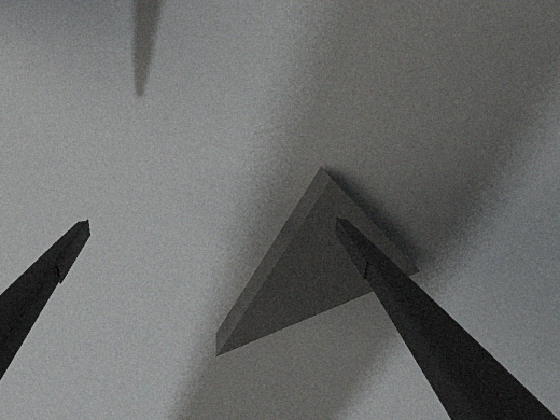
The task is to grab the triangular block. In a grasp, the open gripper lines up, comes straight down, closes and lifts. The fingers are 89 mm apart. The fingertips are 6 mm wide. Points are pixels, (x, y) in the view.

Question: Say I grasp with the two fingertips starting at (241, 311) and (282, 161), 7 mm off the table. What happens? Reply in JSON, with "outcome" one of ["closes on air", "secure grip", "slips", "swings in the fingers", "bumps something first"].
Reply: {"outcome": "bumps something first"}
